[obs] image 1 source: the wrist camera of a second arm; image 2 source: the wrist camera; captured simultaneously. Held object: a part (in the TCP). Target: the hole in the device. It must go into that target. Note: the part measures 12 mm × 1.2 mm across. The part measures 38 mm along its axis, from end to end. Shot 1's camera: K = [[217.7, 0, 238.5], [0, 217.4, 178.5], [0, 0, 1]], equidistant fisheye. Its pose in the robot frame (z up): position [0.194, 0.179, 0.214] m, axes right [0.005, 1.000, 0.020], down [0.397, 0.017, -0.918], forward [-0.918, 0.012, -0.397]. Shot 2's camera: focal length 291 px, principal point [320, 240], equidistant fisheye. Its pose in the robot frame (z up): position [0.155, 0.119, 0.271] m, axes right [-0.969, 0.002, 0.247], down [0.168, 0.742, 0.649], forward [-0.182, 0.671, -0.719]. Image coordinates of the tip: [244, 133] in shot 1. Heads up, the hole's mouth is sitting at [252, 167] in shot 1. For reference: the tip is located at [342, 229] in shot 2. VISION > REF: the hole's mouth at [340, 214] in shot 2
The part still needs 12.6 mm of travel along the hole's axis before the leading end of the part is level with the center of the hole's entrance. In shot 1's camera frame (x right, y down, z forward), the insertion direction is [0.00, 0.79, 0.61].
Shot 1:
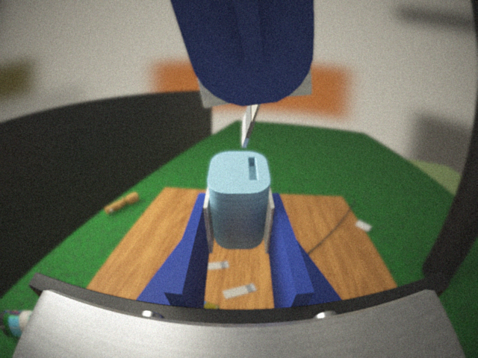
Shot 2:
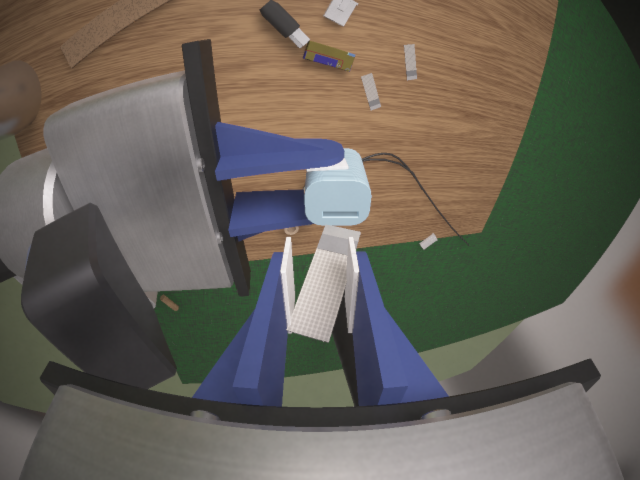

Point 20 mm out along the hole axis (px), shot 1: [255, 110]
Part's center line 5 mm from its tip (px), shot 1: [248, 121]
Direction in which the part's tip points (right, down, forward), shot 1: [-0.22, 0.56, 0.80]
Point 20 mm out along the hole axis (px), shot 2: [344, 251]
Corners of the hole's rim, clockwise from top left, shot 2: [323, 212], [358, 212], [357, 217], [323, 217]
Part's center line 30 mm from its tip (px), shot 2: [316, 310]
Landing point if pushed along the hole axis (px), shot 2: [340, 207]
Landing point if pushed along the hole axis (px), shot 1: [243, 167]
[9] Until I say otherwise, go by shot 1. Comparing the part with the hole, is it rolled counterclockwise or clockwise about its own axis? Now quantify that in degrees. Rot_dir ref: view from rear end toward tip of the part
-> 0.0°
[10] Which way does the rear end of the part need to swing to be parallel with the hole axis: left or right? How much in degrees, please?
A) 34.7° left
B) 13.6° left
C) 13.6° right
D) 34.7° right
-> B
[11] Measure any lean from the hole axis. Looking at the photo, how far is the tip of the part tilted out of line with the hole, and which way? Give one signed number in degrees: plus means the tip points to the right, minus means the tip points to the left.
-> -13.6°
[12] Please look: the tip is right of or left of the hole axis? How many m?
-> Left, 0.0031 m
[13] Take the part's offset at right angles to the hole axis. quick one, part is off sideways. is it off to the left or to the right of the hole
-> to the left
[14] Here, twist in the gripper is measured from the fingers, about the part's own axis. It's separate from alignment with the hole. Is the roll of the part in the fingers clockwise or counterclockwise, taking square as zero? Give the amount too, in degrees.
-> Counterclockwise, 2.0°
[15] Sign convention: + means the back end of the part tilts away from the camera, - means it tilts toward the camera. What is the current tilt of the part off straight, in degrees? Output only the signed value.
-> -16.9
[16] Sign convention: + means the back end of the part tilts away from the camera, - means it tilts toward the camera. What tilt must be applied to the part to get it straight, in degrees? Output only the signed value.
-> +16.9
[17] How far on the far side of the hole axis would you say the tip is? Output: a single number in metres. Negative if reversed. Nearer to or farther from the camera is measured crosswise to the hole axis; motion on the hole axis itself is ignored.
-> -0.0003
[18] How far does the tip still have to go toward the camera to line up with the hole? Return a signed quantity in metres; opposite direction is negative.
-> -0.0003
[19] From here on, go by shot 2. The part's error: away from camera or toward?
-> Toward the camera.
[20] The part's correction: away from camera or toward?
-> Away from the camera.
